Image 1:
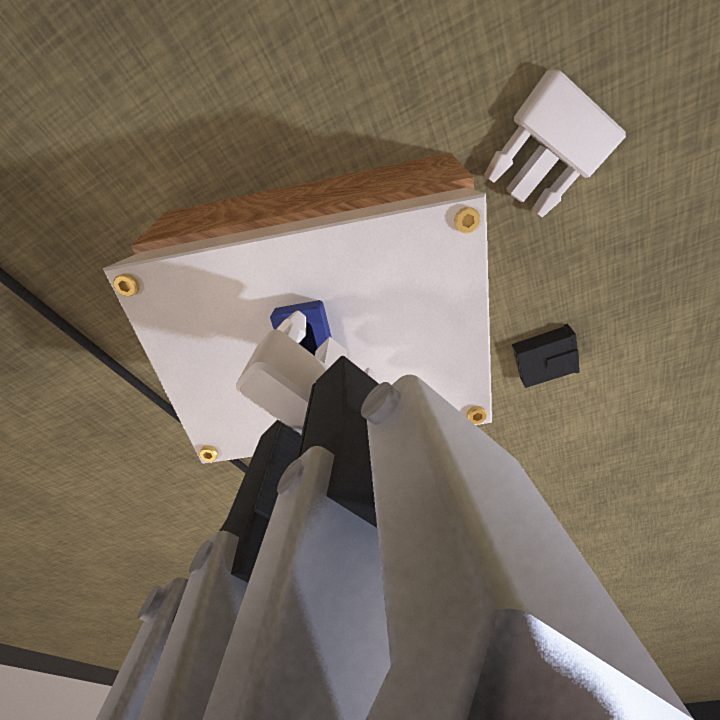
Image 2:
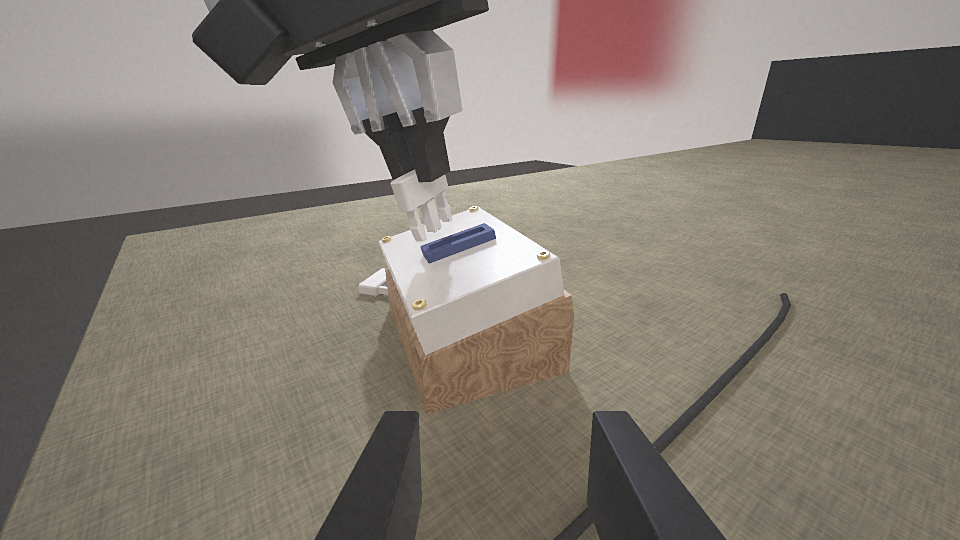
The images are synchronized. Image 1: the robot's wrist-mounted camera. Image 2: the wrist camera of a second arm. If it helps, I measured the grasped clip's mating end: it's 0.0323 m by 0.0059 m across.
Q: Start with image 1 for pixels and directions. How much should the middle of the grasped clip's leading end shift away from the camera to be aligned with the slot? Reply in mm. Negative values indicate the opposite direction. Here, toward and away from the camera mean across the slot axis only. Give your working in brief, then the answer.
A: Image 1: leading end at [331, 349], slot at [312, 373]
Image 2: leading end at [434, 230], slot at [457, 237]
Let g be the gap along the axis, d the offset away from image 1's camera, and s the offset to the right in image 1
s ≈ 4.3 mm
In image 1 it looks -7.7 mm out along the axis: 0.52 g + 0.86 d - 0.03 s = -7.7
In image 2 it looks 7.5 mm out along the axis: 0.93 g - 0.07 d + 0.37 s = 7.5
Solving: g = 5.4 mm, d = -12.1 mm
Final answer: 12.1
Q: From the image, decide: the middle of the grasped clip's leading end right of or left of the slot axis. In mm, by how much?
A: Right, 4.3 mm
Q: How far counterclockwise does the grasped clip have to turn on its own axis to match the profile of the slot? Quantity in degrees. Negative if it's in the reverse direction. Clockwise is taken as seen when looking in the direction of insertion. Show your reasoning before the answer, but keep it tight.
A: Across its leading end, its midline runs from [290, 317] to [369, 379]
Matched to the slot, that would run from [319, 301] to [342, 392]
So it's rolled about 37° counterclockwise
Final answer: -37
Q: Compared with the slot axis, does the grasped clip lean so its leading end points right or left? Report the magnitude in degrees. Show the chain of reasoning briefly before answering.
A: Leading end at [331, 349]
10 mm back along its center line: [328, 367]
If it were straight, that would be at [328, 367]
The difference has a component of 0.0 px right
At about 3.89 px/mm, that's 0.0 / 3.89 = 0.0 mm
Its tail end leans asin(0.0 / 10) = 0° that way
Final answer: 0°
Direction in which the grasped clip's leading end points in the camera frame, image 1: [0.01, -0.47, 0.88]
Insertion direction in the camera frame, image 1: [0.01, -0.47, 0.88]
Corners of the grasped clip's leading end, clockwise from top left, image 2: [415, 241], [445, 219], [452, 219], [423, 241]
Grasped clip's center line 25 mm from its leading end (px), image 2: [422, 188]
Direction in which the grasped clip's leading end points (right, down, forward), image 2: [0.22, 0.86, 0.47]
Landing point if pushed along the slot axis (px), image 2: [437, 238]
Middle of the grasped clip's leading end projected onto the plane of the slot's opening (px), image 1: [333, 341]
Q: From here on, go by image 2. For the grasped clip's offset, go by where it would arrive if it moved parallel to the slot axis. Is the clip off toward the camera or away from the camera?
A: away from the camera
